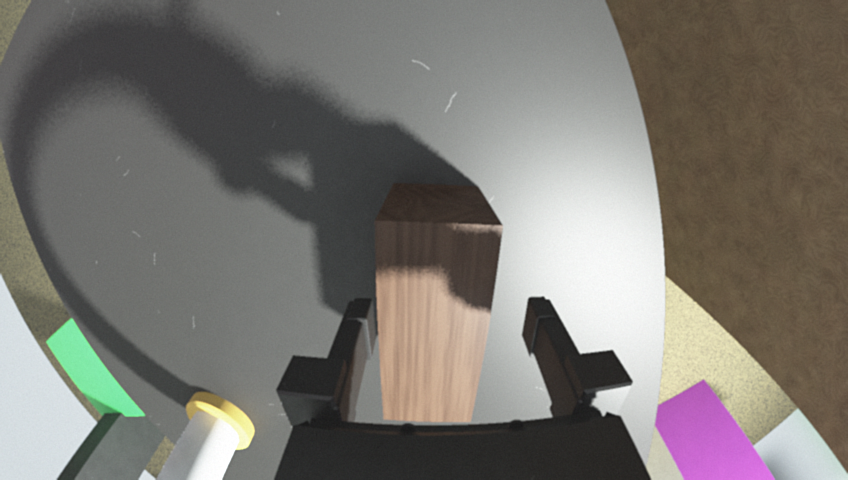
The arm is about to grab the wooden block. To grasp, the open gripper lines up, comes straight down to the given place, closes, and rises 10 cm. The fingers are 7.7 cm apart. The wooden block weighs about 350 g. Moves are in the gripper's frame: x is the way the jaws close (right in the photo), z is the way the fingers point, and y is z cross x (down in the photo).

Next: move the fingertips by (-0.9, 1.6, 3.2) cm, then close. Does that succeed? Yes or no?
Yes

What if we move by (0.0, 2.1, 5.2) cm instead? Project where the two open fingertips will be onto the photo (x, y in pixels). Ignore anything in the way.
(388, 299) and (502, 298)

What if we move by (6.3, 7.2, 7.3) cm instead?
(473, 339) and (562, 334)

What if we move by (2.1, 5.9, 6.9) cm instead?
(420, 329) and (518, 327)

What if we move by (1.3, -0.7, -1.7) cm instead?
(395, 327) and (559, 323)
